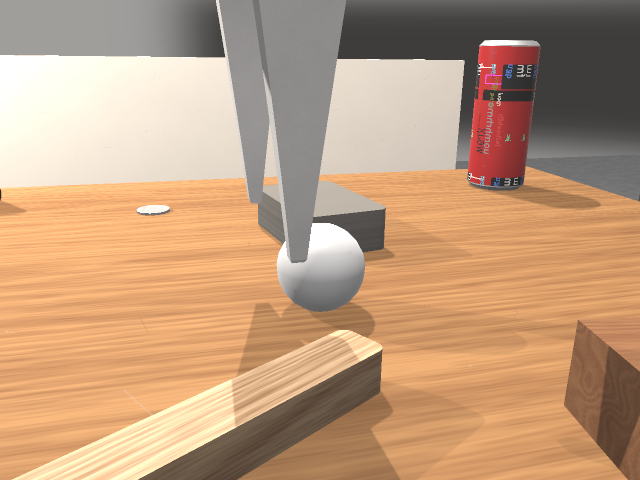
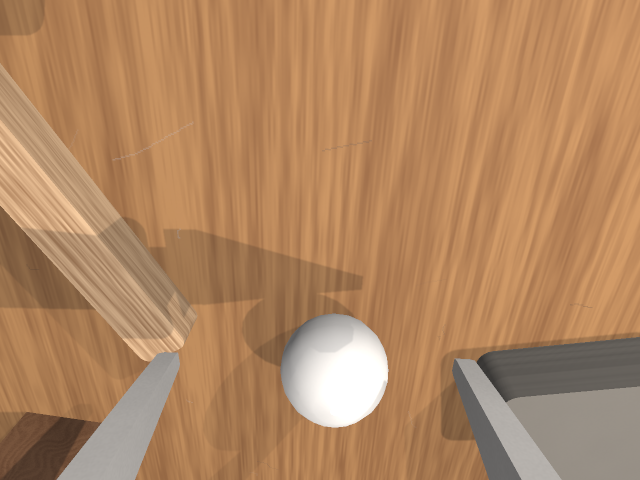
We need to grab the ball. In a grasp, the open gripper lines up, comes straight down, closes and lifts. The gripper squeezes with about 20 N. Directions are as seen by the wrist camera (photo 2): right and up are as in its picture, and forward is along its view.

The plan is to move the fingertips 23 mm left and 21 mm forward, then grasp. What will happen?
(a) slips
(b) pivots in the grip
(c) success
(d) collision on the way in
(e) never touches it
d

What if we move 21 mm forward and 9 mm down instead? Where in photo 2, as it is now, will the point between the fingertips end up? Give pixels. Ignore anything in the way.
(315, 367)

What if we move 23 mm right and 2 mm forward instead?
(387, 359)

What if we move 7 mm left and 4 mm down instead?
(295, 374)

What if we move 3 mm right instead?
(324, 361)

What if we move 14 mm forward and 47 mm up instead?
(316, 217)

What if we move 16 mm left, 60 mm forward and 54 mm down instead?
(283, 436)

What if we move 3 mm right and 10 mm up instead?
(325, 329)
